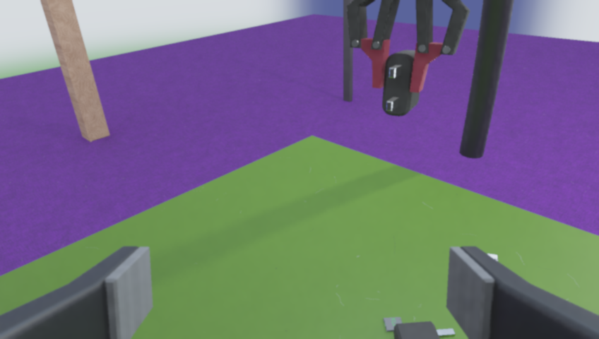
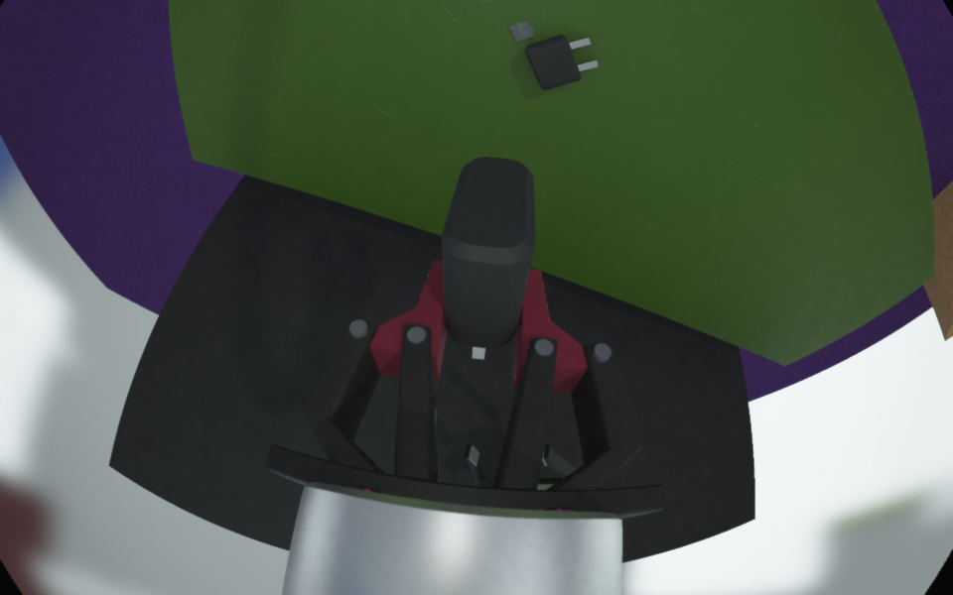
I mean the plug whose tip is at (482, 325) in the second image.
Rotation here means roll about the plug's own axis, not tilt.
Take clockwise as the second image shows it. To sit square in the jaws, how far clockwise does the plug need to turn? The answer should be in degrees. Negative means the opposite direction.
-1
